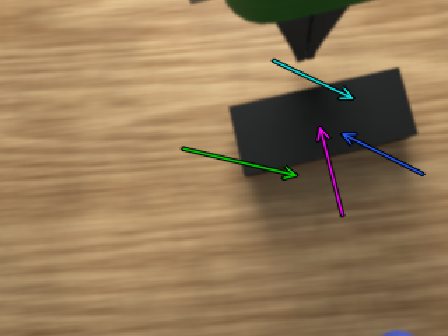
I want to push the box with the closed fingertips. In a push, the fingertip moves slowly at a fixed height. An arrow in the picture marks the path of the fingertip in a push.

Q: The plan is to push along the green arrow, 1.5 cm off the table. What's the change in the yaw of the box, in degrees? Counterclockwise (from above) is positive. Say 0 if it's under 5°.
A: 22
